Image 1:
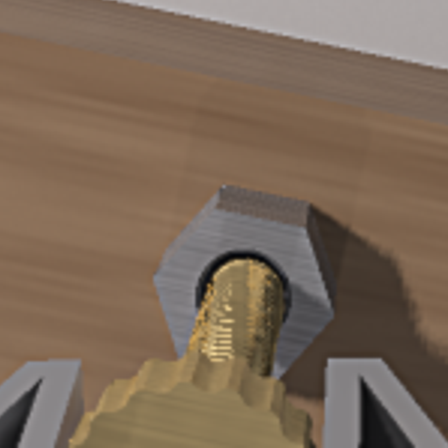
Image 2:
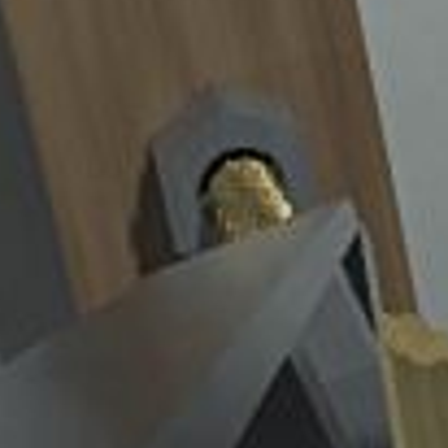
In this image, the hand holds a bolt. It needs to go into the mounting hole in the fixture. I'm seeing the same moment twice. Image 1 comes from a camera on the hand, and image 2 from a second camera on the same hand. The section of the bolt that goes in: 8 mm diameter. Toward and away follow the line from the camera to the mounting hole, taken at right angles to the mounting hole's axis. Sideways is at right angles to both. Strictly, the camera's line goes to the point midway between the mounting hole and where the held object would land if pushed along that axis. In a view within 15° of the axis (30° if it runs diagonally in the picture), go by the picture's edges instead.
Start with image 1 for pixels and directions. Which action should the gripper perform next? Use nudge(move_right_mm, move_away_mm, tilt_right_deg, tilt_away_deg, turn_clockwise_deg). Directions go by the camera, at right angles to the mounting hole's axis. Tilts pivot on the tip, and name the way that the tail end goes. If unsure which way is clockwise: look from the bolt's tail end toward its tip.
nudge(-0.2, 0.1, 0, 0, 0)
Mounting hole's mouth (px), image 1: [243, 297]
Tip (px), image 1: [245, 297]
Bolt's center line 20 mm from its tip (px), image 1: [228, 364]
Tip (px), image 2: [242, 192]
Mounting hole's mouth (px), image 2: [241, 190]
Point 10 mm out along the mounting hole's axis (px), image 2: [258, 228]
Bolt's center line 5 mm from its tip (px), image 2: [250, 210]
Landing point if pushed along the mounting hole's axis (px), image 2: [242, 192]
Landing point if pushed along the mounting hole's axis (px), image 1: [246, 297]

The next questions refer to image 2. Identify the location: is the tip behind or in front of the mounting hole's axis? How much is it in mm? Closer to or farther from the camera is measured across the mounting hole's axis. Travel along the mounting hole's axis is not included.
0 mm
